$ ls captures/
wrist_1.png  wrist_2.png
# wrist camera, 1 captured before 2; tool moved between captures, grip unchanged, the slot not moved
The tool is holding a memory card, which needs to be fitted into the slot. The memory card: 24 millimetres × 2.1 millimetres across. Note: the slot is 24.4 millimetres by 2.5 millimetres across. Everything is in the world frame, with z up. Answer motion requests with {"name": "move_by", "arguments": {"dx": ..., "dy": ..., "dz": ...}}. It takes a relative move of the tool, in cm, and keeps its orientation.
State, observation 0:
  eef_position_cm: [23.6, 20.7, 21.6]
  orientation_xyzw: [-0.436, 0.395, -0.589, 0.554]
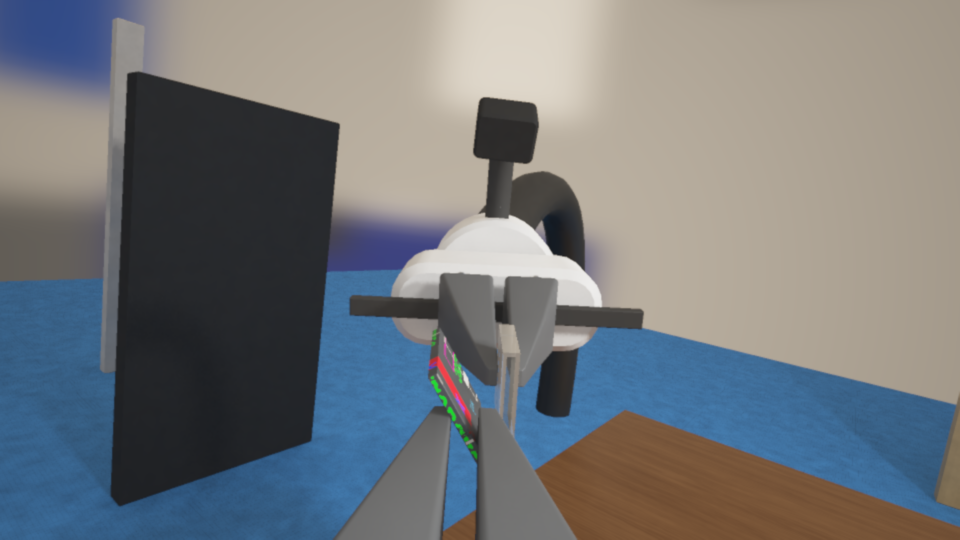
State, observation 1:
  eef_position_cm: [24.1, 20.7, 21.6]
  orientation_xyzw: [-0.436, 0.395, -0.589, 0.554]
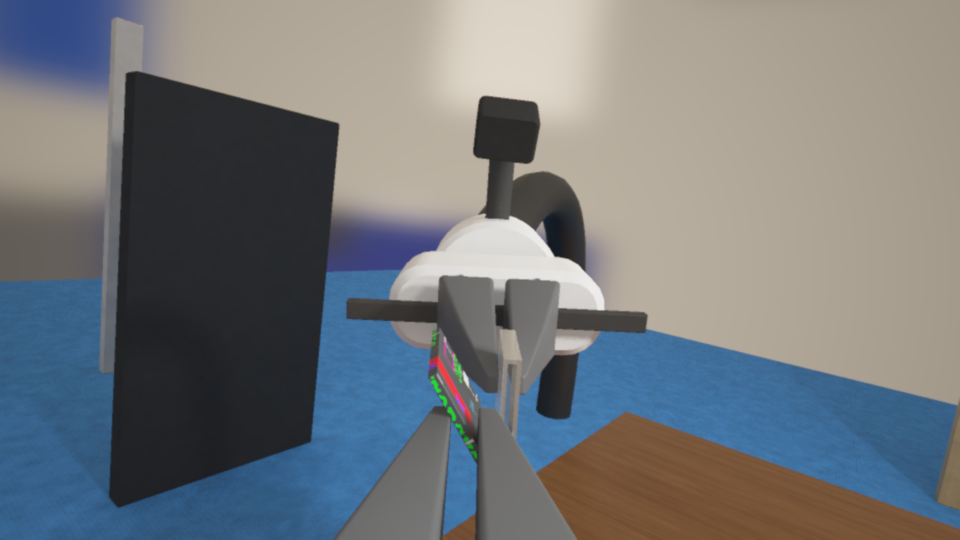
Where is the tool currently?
[24.1, 20.7, 21.6]
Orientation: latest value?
[-0.436, 0.395, -0.589, 0.554]
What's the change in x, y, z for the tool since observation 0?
[0.5, 0.0, 0.0]
